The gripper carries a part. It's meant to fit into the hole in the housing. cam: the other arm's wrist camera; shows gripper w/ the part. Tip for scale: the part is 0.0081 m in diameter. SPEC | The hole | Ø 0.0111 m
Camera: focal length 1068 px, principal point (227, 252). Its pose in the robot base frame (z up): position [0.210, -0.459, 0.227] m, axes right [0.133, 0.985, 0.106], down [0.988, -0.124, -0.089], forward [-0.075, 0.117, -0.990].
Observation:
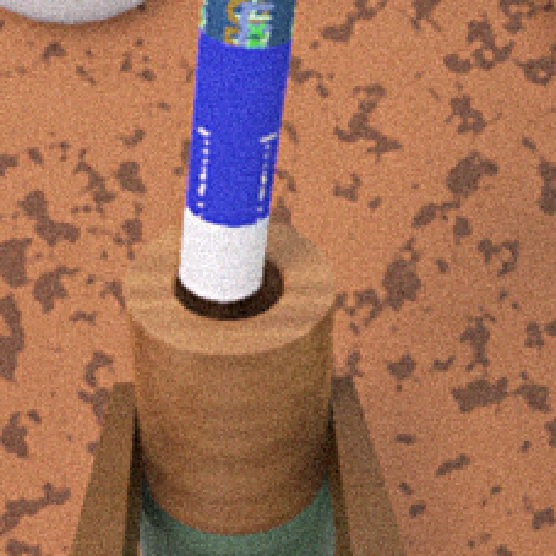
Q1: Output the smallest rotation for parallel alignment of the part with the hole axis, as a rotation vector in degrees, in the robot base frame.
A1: [5, 5, 5]

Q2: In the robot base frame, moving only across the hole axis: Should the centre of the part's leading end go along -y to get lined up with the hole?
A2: No

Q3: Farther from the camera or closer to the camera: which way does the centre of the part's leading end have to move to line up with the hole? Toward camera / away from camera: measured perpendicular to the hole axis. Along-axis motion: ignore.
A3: Farther

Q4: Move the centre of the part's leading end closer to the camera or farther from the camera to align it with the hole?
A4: Farther

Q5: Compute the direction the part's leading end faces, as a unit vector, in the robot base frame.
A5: [0.77, -0.13, -0.62]

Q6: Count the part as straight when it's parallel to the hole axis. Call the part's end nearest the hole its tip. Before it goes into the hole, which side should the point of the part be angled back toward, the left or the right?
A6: It should be angled back toward the right.

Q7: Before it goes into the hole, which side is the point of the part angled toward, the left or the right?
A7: It's angled toward the left.

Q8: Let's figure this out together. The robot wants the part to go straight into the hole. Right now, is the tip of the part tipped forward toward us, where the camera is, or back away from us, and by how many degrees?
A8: Forward toward us, 6 degrees.

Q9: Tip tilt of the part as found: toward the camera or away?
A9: As found, the tip is tilted 6° toward the camera.

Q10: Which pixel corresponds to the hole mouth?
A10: (229, 281)

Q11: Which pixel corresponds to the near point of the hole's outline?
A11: (231, 318)

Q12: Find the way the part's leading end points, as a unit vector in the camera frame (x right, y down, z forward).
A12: [-0.09, 0.84, 0.54]

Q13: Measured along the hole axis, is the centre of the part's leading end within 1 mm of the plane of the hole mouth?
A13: Yes

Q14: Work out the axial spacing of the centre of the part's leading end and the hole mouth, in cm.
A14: 0.09 cm

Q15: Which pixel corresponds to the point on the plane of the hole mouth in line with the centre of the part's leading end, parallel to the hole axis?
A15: (219, 290)

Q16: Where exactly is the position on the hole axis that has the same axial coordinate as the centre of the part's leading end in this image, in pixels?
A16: (229, 274)

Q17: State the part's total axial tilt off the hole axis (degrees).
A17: 9°
